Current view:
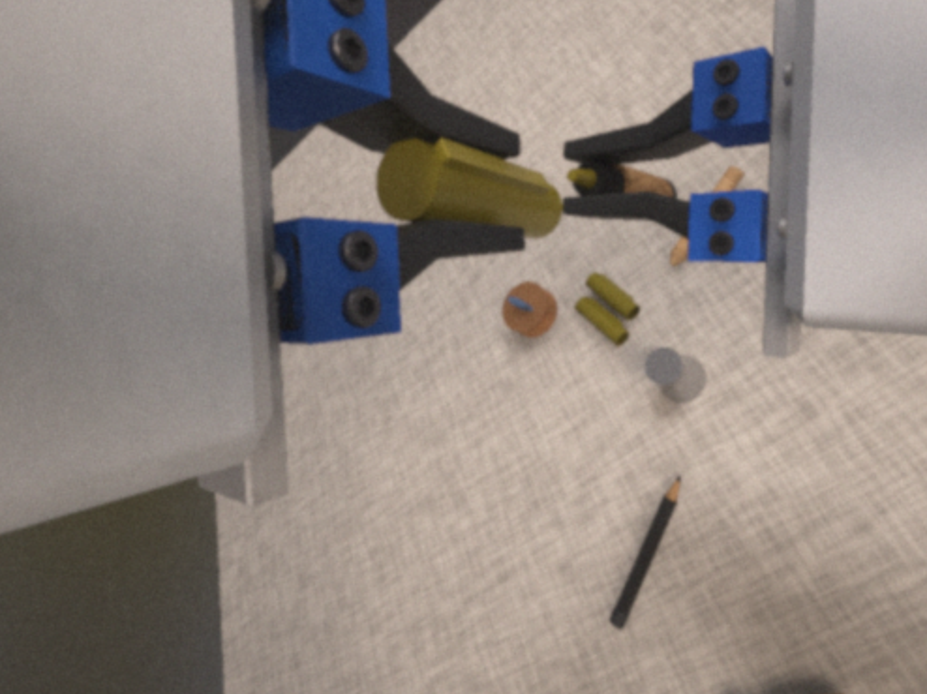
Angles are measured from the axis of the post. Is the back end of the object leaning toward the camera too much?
Yes
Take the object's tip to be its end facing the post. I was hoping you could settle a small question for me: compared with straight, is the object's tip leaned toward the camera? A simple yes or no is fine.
No
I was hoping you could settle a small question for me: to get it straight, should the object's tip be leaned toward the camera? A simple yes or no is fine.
Yes
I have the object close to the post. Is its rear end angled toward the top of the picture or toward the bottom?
Top
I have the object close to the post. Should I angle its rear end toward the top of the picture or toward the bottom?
Bottom
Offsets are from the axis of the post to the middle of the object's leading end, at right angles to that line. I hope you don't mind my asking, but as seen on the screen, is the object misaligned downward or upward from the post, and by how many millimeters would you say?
Downward, 11.1 mm
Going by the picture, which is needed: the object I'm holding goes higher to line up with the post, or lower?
higher
